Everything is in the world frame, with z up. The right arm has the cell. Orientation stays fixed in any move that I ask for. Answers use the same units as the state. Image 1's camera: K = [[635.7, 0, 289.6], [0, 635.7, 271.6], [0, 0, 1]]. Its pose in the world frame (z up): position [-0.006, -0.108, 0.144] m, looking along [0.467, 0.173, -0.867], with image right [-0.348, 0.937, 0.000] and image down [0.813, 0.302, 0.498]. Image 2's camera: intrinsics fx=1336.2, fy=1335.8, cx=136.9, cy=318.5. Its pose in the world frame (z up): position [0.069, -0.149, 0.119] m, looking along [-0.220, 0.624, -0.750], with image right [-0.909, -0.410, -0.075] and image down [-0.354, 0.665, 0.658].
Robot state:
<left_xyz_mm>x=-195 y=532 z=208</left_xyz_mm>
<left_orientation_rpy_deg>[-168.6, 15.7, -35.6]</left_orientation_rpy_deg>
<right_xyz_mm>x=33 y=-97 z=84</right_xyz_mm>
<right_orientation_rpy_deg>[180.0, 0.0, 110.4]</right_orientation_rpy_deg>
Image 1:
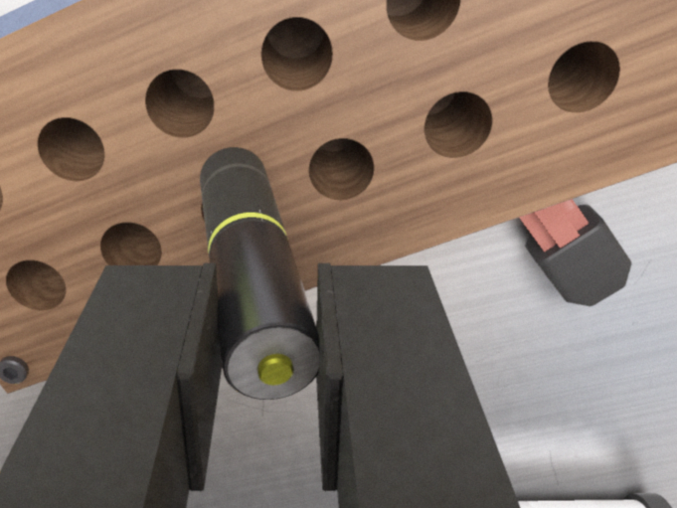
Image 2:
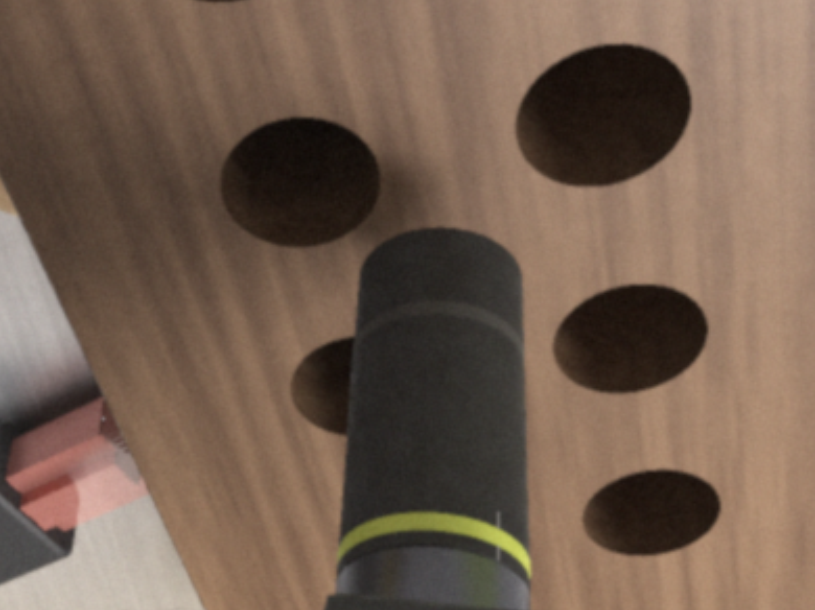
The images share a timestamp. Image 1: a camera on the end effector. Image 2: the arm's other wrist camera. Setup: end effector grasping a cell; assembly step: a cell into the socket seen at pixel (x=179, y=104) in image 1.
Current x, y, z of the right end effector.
x=33 y=-97 z=84
